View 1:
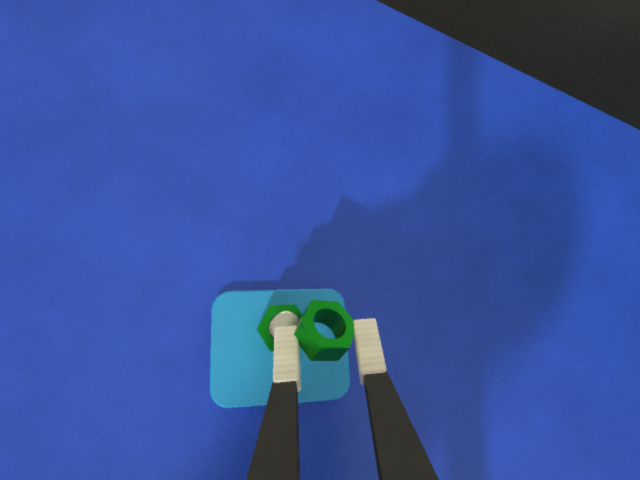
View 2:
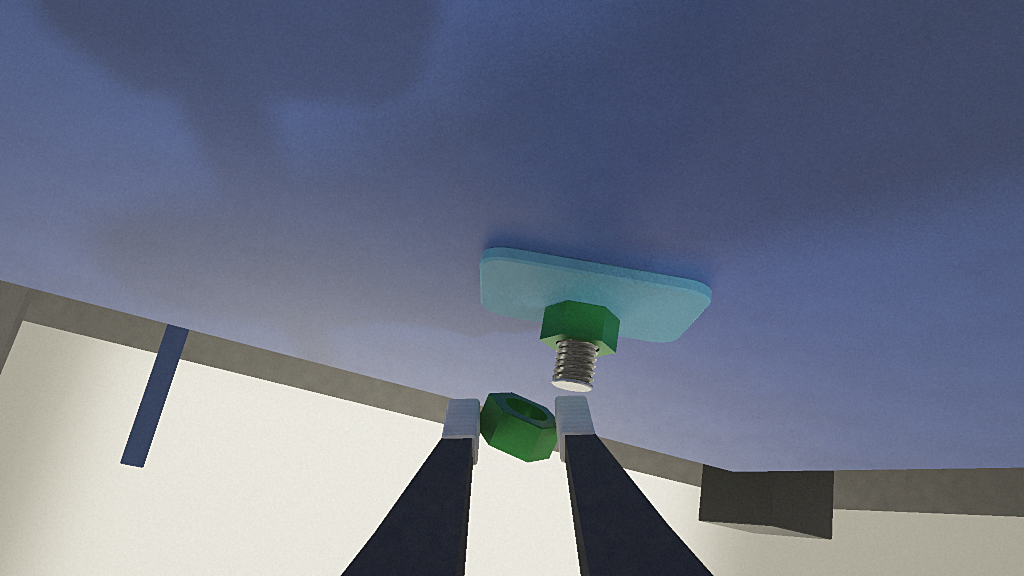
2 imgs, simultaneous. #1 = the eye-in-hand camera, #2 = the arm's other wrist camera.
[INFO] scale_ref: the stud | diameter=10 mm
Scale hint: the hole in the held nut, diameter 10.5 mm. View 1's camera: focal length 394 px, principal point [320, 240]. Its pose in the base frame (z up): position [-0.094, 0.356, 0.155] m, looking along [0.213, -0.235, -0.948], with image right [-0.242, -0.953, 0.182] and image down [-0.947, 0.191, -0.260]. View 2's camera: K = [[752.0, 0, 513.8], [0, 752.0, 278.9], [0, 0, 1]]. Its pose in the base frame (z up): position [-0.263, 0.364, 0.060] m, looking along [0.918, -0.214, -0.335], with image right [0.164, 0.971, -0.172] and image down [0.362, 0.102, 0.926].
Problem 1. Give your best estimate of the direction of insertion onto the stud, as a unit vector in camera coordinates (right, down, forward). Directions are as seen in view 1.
[-0.18, 0.26, 0.95]
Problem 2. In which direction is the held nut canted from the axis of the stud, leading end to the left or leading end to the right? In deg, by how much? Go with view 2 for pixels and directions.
right, 14°
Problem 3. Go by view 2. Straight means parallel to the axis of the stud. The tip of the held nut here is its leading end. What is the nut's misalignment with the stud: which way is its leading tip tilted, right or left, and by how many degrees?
Right, 14 degrees
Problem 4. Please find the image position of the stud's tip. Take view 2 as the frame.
[571, 386]
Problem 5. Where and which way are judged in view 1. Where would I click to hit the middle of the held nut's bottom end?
[319, 337]
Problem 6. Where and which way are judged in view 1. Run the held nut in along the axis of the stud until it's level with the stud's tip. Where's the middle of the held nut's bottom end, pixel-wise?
[315, 337]
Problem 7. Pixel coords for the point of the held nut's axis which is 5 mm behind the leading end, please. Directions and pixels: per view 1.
[325, 329]
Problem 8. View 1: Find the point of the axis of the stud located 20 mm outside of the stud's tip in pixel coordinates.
[293, 322]
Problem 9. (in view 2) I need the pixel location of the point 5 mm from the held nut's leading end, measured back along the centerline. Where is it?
[517, 428]
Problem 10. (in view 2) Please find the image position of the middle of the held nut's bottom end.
[526, 409]
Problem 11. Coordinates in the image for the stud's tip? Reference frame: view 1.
[286, 326]
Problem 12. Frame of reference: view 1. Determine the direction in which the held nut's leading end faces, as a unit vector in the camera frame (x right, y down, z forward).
[-0.36, 0.66, 0.66]
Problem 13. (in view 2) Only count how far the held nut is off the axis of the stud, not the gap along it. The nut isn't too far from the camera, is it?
No, it isn't.
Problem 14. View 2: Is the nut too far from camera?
No
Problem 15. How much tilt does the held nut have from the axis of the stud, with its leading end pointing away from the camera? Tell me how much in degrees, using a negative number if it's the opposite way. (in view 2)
-27
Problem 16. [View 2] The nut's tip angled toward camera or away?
toward
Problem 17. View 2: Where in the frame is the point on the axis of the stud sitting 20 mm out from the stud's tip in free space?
[558, 473]
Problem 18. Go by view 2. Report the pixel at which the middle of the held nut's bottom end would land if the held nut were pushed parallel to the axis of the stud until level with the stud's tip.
[532, 375]
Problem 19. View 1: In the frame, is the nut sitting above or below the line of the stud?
Below
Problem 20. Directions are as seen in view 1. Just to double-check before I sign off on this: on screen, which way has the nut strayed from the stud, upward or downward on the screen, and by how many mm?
Downward, 4 mm
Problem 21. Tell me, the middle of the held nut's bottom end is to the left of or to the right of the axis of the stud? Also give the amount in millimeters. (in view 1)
right, 10 mm
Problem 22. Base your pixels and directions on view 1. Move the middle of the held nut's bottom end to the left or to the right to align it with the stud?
left
